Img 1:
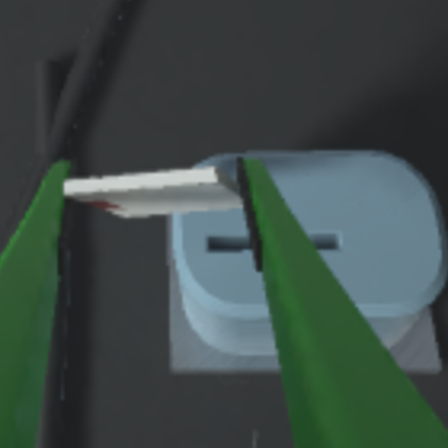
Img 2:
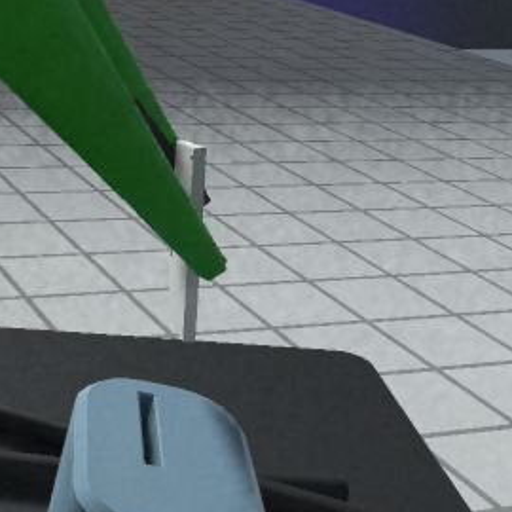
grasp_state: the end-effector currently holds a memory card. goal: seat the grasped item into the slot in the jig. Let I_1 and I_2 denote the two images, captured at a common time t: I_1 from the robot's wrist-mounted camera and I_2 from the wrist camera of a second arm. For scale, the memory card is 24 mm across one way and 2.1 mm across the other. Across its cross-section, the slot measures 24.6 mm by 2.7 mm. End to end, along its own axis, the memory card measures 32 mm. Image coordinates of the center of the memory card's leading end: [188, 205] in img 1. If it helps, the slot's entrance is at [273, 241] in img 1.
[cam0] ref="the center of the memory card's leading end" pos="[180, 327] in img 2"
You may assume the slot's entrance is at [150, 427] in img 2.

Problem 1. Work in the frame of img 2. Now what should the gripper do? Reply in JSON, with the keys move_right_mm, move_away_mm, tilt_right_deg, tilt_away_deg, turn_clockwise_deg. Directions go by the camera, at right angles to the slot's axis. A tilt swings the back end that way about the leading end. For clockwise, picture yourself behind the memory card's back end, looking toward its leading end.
{"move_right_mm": -0.4, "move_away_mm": -15.7, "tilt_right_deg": 12, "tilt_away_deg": -10, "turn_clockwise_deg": 1}
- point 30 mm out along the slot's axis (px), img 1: [281, 190]
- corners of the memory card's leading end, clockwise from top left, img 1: [125, 205], [253, 194], [255, 206], [126, 217]
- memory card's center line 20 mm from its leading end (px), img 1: [159, 191]
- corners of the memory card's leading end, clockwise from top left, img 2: [166, 314], [178, 314], [195, 342], [182, 342]
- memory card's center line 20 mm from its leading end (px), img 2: [186, 214]
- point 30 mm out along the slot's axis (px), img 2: [195, 262]
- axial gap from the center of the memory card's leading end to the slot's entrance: 12.4 mm
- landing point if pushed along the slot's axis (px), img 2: [163, 389]
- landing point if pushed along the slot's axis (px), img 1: [191, 225]
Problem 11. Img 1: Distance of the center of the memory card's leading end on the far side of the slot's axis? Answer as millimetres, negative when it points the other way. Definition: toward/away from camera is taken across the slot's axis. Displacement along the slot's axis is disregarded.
1.9
